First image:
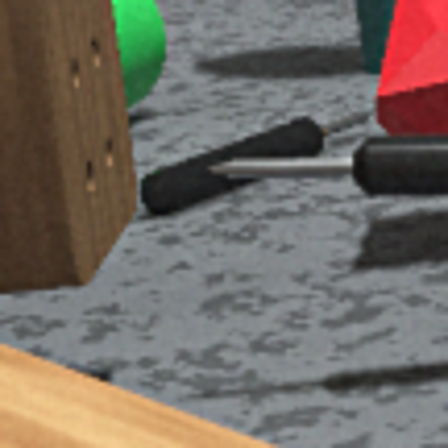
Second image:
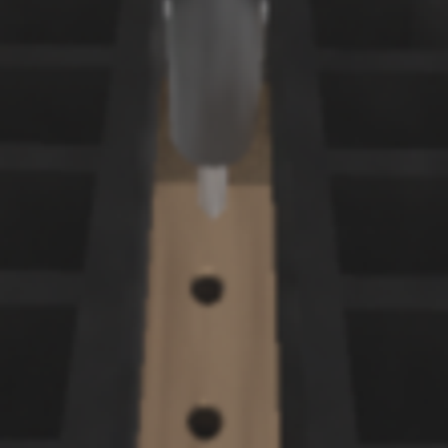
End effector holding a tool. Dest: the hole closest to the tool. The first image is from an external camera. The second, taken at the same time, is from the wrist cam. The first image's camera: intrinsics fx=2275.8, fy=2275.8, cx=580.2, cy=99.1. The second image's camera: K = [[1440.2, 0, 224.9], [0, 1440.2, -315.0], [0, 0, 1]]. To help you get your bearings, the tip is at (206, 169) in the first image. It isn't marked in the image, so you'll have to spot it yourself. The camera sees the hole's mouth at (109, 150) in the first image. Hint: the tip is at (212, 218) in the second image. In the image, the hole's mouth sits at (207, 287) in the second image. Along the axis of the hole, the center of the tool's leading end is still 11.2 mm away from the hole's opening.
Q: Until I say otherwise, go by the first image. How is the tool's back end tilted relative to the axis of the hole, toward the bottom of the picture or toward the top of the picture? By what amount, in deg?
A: 4 degrees down

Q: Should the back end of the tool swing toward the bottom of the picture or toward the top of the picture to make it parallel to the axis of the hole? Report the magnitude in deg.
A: 4 degrees up

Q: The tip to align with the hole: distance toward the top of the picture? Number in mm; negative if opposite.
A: 3

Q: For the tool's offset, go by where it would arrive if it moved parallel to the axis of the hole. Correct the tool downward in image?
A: No

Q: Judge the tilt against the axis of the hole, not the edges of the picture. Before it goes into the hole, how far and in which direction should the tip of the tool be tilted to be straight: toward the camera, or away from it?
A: 2° away from the camera

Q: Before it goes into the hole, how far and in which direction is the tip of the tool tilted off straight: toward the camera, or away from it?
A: 2° toward the camera

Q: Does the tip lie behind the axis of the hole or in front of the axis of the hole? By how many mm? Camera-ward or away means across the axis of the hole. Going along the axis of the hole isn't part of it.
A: 1 mm behind

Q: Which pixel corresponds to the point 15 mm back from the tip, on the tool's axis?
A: (332, 167)

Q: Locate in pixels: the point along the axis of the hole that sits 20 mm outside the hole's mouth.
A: (277, 135)

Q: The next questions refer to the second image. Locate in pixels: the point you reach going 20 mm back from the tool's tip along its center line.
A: (213, 123)

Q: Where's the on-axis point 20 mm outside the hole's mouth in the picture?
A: (213, 224)

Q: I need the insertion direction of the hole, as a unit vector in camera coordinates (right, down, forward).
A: [-0.04, 0.61, 0.79]

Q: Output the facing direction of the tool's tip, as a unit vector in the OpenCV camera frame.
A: [-0.01, 0.68, 0.74]

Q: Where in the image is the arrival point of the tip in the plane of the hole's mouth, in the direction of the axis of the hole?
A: (209, 252)

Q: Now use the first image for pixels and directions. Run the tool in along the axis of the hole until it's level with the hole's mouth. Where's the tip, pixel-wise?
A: (113, 178)

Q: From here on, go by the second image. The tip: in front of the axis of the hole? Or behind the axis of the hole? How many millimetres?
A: 3 mm behind
